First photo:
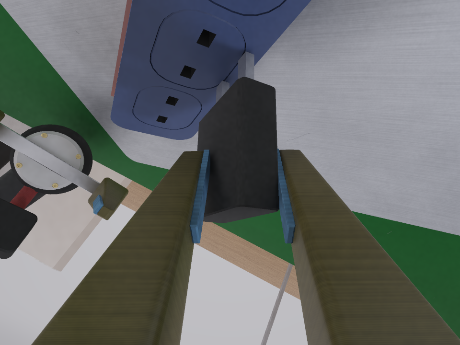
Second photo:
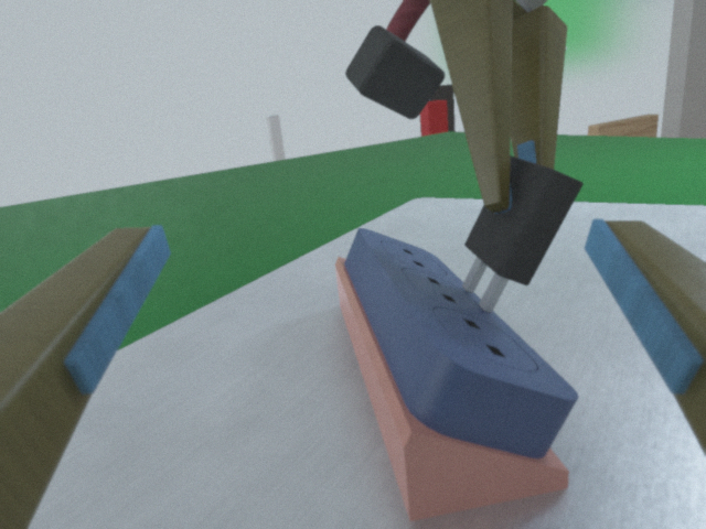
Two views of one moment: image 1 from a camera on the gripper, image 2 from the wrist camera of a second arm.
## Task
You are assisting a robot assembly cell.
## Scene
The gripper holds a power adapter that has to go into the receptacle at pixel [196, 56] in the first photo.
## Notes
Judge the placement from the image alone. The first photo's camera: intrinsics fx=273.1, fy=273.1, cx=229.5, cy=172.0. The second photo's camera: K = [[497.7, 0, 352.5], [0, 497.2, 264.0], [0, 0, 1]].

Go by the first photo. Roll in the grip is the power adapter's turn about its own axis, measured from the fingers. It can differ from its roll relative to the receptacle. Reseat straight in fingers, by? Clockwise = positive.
-30°
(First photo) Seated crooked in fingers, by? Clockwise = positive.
+30°
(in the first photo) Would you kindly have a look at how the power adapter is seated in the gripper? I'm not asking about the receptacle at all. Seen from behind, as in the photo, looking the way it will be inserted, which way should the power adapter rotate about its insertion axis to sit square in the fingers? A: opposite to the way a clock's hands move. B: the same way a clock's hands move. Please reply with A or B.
A
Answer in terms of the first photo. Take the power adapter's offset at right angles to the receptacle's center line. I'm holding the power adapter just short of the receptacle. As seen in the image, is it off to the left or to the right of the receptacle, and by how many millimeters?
To the right, 16.6 mm
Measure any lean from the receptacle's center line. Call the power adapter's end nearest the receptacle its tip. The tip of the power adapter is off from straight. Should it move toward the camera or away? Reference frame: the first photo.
away
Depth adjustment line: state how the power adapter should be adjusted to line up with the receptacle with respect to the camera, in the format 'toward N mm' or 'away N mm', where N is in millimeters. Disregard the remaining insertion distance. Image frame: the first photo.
toward 7.0 mm
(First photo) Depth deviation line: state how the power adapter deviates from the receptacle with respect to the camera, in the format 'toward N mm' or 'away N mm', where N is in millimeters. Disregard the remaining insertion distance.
away 7.0 mm
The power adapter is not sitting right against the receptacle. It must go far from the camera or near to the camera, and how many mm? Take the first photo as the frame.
Near to the camera, by 7.0 mm.
